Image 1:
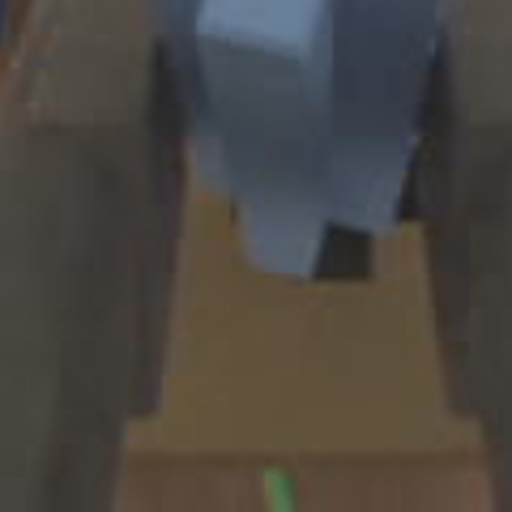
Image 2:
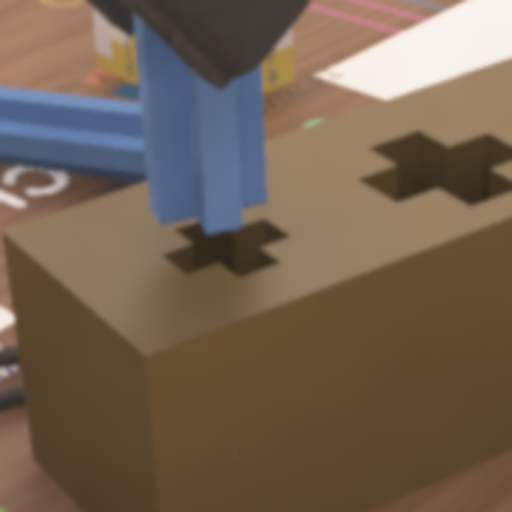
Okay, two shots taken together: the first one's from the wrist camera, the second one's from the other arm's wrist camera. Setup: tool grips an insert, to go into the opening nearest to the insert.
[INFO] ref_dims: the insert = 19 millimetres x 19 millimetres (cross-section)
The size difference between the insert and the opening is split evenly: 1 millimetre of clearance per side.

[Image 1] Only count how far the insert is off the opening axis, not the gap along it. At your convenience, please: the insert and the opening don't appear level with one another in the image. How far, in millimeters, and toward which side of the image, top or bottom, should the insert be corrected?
Toward the top, 1.4 mm
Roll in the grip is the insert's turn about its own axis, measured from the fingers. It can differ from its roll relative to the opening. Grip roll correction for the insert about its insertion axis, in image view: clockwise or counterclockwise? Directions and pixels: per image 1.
counterclockwise
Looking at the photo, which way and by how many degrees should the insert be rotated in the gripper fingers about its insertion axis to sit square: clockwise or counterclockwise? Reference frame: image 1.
counterclockwise, 15°
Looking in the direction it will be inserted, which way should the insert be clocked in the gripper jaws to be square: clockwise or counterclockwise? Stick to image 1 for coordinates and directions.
Counterclockwise
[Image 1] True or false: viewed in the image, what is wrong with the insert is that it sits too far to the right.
False
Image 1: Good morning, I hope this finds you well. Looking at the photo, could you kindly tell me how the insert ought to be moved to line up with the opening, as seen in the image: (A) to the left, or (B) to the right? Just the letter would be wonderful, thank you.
B
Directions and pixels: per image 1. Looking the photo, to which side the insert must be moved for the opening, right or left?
Right
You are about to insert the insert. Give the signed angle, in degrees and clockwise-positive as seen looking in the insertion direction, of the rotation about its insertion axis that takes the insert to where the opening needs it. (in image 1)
-15°
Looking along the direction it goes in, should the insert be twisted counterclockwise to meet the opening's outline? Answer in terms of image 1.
Yes.
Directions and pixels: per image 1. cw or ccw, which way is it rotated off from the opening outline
cw
